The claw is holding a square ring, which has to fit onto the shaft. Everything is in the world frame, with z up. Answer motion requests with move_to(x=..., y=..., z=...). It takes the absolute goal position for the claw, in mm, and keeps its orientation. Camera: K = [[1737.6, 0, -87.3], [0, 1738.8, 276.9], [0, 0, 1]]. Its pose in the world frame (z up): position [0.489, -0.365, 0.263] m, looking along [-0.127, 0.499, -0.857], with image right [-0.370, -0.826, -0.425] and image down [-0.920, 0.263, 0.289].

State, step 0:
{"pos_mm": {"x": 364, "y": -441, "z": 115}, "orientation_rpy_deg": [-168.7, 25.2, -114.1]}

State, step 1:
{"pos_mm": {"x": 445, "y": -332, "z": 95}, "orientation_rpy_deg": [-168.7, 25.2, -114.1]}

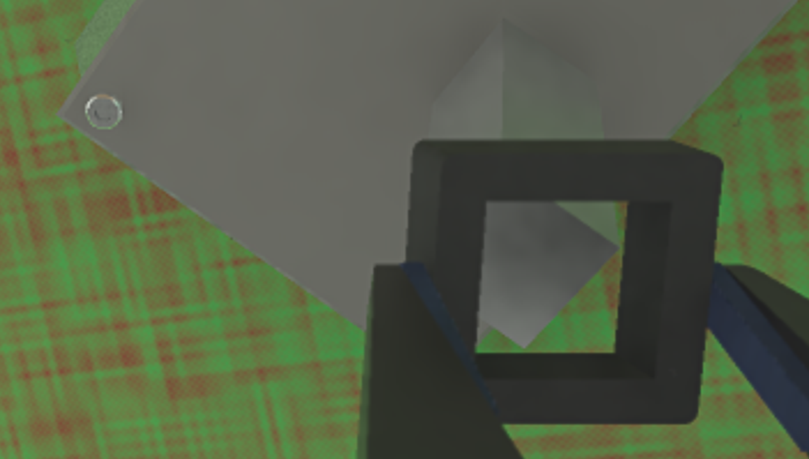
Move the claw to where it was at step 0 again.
move_to(x=364, y=-441, z=115)

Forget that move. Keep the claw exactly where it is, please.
move_to(x=445, y=-332, z=95)

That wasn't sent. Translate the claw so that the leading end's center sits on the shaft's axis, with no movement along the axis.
move_to(x=443, y=-329, z=95)
